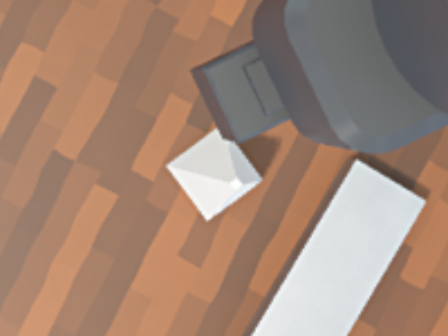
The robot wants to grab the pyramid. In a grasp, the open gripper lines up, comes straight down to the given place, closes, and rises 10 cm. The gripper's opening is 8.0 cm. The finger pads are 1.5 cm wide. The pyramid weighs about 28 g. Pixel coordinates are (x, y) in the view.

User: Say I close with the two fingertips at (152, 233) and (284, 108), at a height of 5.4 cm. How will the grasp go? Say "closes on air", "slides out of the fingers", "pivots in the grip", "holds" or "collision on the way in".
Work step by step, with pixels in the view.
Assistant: Way in: clear.
The fingers overlap it by 2.6 cm from their tips.
Width at the pads: 1.2 cm
Once gripped, the pads press on it about 10° from head-on.
Weight: about 28 g
Center of mass: (220, 175), 0.2 cm horizontally from the middle of where it's gripped
The pads can hold that.
Answer: holds
